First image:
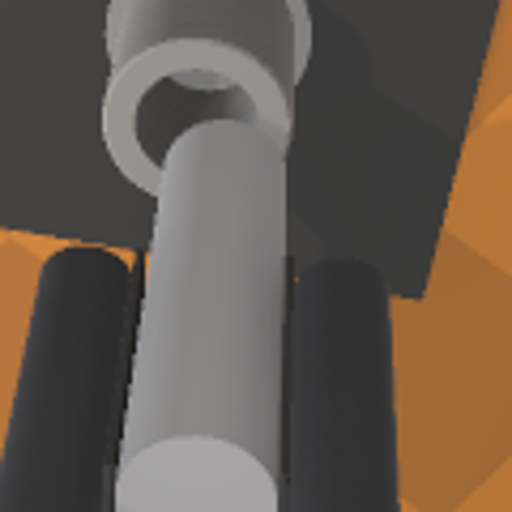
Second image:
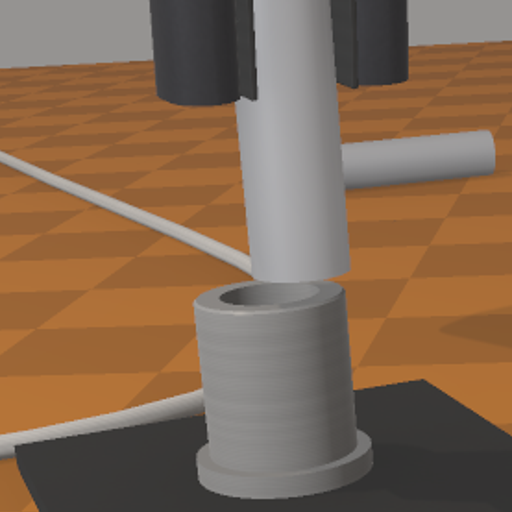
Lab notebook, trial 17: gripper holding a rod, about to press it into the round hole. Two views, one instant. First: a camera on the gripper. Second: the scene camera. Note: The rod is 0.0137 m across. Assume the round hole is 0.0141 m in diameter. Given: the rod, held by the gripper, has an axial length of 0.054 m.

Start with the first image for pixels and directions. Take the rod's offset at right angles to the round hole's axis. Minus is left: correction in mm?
-4 mm
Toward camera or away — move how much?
4 mm toward the camera.
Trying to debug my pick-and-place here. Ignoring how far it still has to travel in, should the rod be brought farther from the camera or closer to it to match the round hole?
Closer
